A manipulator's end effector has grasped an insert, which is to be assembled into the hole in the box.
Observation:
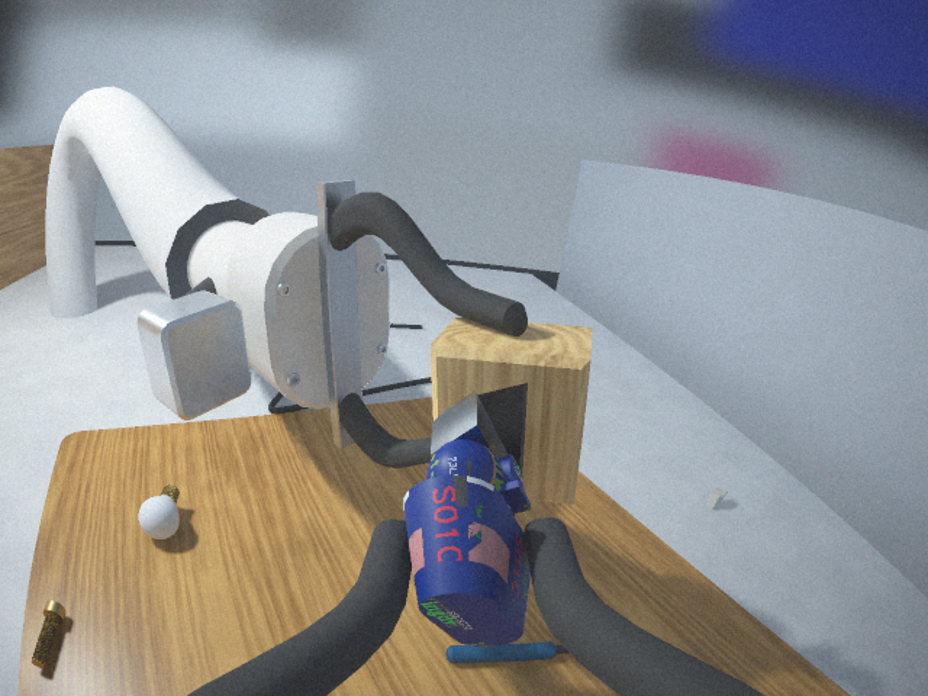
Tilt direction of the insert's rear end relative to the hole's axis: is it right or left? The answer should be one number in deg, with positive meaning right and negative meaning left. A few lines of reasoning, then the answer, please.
Leading end at (471,426)
30 mm back along its center line: (472,542)
If it were straight, that would be at (429,510)
The difference has a component of 53.2 px right
At about 5.69 px/mm, that's 53.2 / 5.69 = 9.3 mm
Its rear end leans asin(9.3 / 30) = 18° that way, so its leading end points left
Answer: +18
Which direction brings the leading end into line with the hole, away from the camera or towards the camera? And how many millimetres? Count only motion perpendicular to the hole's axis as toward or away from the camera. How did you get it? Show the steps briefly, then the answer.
Leading end at (471,426), hole at (495,433)
Gap along the axis ≈ 6.4 mm
Pushed straight in, it lands at (477,412)
Its miss has a component of 11.7 px towards the camera
Scale that way ≈ 3.61 px/mm
Offset = 11.7 / 3.61 = 3.2 mm
Answer: 3.2 mm away
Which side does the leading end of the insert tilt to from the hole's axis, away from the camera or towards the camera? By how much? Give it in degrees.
10° towards
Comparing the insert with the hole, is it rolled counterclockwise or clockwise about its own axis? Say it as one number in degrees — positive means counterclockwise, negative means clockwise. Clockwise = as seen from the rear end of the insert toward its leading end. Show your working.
Across its leading end, its midline runs from (452,431) to (490,420)
Matched to the hole, that would run from (450,426) to (491,425)
So it's rolled about 20° counterclockwise
Answer: +20
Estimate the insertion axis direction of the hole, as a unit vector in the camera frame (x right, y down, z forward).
[0.25, -0.36, 0.90]
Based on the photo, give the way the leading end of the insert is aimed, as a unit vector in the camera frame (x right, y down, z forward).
[0.00, -0.59, 0.80]
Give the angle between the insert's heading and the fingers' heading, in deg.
25
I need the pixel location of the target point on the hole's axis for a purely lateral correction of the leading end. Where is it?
(489,447)
